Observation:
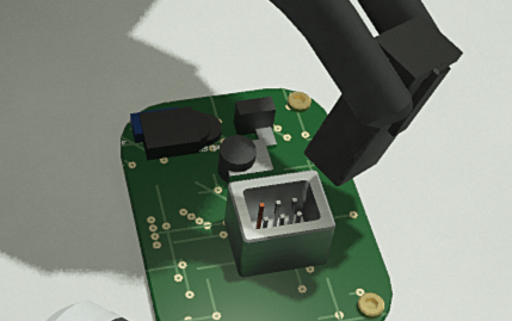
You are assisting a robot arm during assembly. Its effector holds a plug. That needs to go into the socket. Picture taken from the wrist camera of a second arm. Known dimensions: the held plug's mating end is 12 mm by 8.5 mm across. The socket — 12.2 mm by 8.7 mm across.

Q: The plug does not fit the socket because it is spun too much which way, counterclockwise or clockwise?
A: counterclockwise

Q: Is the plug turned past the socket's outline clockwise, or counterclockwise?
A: counterclockwise

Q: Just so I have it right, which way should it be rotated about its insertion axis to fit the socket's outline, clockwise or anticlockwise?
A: Clockwise

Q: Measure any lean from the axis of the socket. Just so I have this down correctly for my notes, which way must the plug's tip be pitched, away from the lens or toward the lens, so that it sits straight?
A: Away

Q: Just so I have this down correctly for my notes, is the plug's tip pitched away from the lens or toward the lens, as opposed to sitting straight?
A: Toward

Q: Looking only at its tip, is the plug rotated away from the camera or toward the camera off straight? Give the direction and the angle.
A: Toward the camera, 10°

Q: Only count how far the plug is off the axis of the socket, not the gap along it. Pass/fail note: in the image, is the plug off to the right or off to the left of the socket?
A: Off to the right

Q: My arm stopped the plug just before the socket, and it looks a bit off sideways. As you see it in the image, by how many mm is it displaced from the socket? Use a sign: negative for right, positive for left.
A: -8.1 mm

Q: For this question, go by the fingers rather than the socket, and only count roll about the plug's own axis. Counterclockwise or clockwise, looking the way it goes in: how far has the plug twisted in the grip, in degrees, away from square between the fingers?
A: clockwise, 20 degrees

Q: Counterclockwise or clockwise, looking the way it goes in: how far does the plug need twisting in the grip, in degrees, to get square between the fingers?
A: counterclockwise, 20 degrees

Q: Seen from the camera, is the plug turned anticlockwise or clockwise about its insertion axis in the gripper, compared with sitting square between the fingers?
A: Clockwise

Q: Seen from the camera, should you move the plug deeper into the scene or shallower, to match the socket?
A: Shallower

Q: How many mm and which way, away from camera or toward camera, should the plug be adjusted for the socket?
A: 3.9 mm toward the camera.

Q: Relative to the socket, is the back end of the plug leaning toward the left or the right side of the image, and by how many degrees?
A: Toward the right side, 16 degrees

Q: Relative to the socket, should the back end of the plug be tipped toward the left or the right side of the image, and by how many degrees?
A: Toward the left side, 16 degrees

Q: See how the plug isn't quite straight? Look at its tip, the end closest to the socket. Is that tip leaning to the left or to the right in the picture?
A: Left
